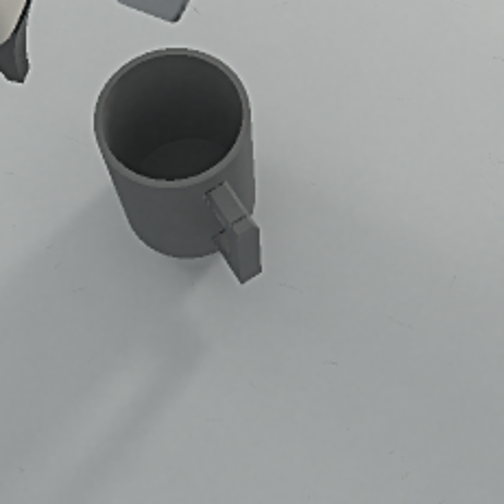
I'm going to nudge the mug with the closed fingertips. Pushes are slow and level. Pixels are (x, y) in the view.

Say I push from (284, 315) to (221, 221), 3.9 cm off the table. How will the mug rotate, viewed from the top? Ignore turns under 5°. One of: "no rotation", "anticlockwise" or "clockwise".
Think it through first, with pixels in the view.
In the view, it goes mostly up.
The center of mass is at (189, 173).
The push's line passes through the center of mass.
Pushing up, through the center of mass, slides it with almost no turn.
Answer: no rotation
